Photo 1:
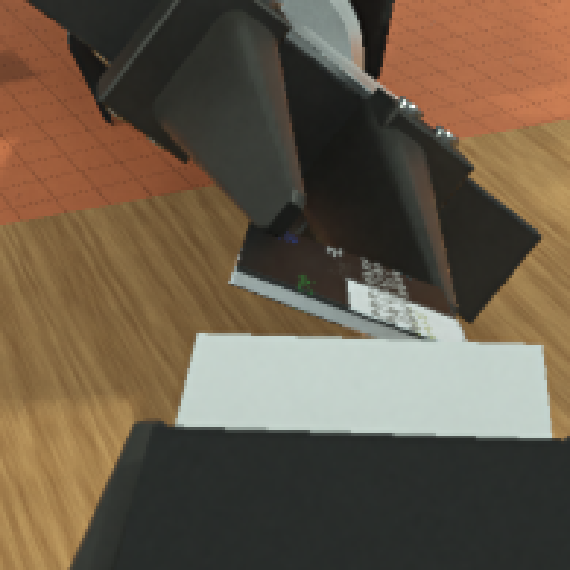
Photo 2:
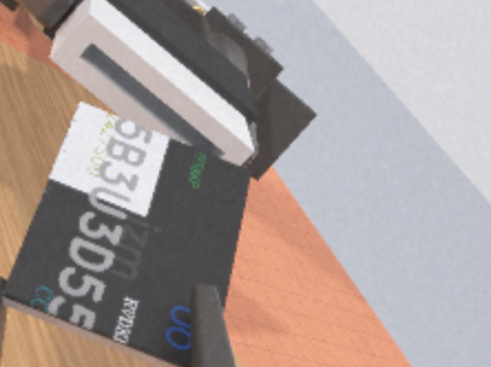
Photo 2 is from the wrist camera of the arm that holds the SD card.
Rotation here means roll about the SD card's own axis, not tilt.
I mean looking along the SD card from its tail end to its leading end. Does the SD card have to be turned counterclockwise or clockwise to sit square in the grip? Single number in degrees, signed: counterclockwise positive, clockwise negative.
17
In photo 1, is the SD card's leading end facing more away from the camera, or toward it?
toward
